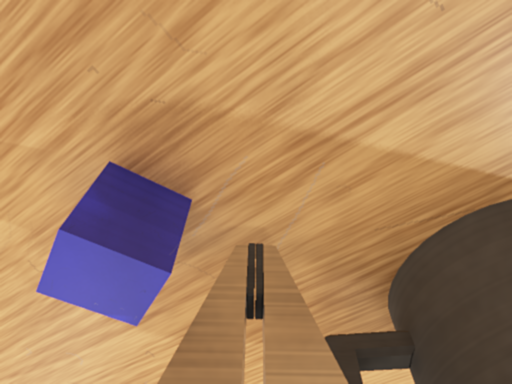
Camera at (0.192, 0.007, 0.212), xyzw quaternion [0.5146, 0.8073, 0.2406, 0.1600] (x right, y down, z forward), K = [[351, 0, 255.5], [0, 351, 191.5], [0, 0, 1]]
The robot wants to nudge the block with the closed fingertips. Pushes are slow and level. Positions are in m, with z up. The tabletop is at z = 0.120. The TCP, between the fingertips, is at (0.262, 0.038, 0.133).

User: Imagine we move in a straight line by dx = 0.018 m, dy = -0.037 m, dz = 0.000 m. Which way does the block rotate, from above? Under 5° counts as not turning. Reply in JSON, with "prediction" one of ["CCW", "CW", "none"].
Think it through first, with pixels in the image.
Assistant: The push goes from (255, 254) to (121, 255).
In the image, it goes mostly left.
The center of mass is at (122, 240). Projected to the push's height, it's at (125, 234).
The push's line passes below the center of mass.
Pushing left, below the center of mass, turns it clockwise.
Answer: {"prediction": "CW"}

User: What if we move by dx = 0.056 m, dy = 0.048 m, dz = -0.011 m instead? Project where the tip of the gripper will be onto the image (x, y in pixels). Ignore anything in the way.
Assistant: (301, 354)

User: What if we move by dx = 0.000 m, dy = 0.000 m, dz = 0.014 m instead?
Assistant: (254, 289)
